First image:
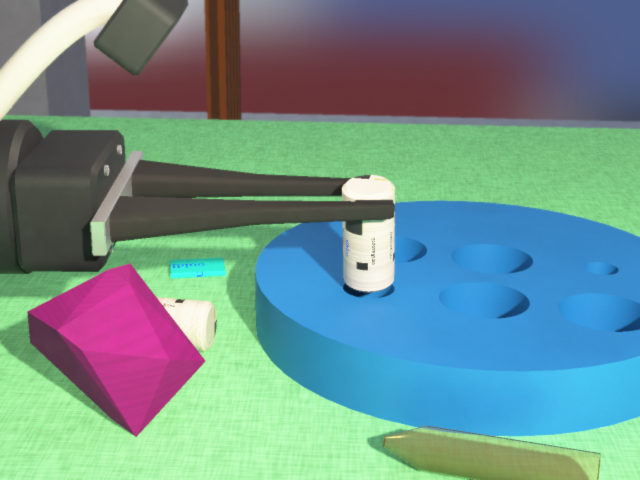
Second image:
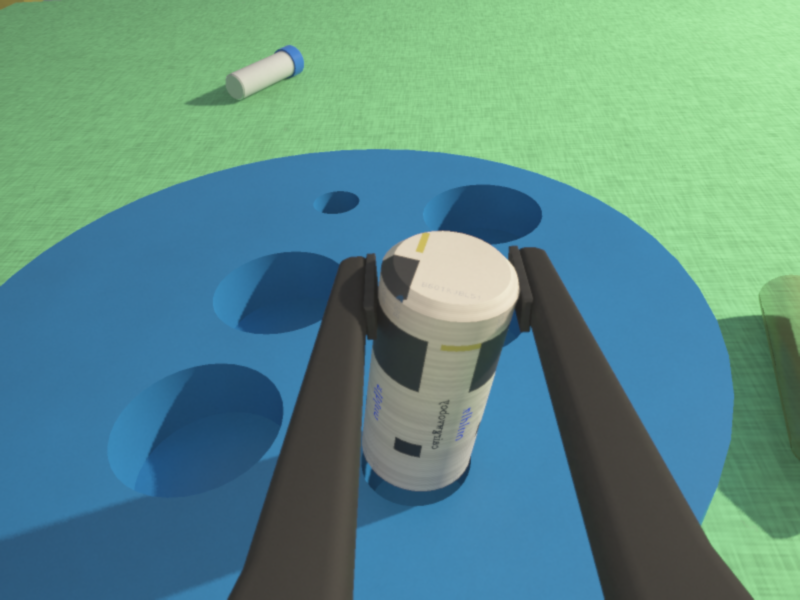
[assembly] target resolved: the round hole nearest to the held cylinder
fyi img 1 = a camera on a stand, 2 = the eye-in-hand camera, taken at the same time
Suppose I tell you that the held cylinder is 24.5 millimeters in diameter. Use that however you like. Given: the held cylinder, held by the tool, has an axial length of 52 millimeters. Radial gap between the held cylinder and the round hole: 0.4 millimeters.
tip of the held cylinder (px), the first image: (368, 281)
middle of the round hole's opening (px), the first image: (368, 288)
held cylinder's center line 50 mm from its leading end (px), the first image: (368, 189)
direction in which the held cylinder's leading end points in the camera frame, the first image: [0.03, 0.87, 0.50]
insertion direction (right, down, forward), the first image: [-0.01, 0.94, 0.35]
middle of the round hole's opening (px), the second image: (415, 458)
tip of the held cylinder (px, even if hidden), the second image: (415, 448)
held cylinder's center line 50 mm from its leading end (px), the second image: (450, 276)
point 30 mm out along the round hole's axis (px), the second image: (409, 364)
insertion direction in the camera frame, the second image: [0.06, 0.79, 0.62]
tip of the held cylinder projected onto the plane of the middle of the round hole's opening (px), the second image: (416, 458)
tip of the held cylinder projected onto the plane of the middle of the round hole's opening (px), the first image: (368, 288)
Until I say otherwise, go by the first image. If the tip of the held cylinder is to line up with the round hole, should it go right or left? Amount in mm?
0.0 mm
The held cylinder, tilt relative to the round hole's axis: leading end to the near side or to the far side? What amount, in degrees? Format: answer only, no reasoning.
far side, 10°
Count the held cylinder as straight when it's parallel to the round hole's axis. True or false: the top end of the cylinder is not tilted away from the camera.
True
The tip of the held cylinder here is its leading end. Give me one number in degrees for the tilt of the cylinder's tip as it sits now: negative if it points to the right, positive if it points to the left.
-2°
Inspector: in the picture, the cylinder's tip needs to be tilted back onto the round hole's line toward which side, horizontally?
Left
